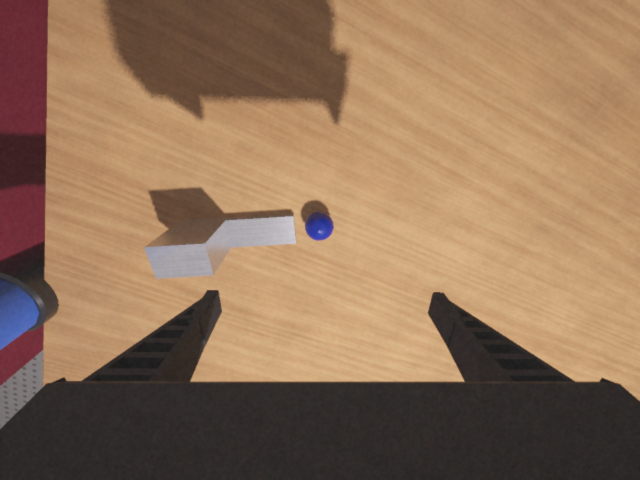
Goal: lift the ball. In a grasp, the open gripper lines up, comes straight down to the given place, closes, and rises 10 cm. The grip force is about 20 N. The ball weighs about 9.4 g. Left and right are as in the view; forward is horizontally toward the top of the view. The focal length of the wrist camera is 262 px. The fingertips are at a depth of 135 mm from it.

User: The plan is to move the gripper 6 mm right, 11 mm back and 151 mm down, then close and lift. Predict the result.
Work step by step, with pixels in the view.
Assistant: Open fingertips: (274, 219) and (376, 220)
Their height above the table: 17 mm
Way in: clear.
The fingers overlap it by 14 mm from their tips.
Width at the pads: 30 mm
Once gripped, the pads press on it about 15° from head-on.
Weight: about 9.4 g
Center of mass: (319, 226), 8 mm horizontally from the middle of where it's gripped
The pads can hold that.
Answer: It's held firmly, and lifts cleanly.

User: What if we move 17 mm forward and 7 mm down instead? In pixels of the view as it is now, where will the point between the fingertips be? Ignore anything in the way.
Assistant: (326, 265)

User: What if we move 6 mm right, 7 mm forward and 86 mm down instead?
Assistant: (330, 227)
